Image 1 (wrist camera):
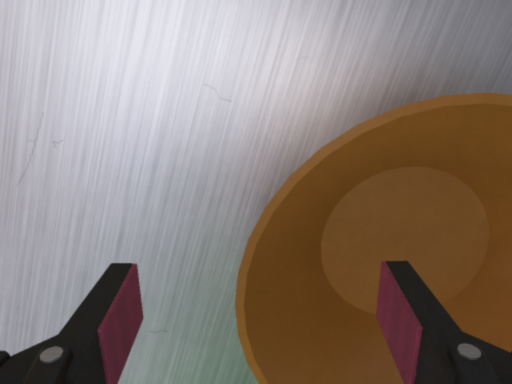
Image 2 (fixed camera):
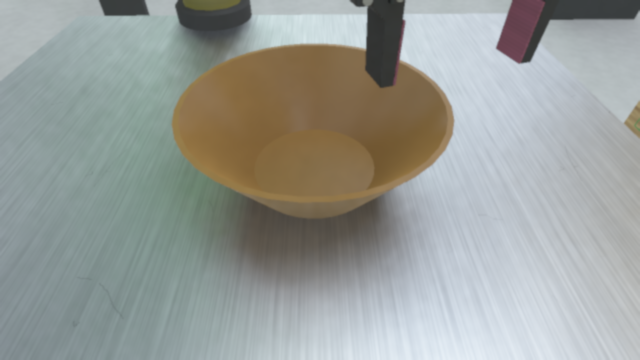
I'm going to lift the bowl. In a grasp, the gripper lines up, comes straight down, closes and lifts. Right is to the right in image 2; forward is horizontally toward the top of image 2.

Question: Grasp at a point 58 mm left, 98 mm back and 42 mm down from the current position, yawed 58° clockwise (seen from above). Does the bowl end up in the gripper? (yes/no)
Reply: no
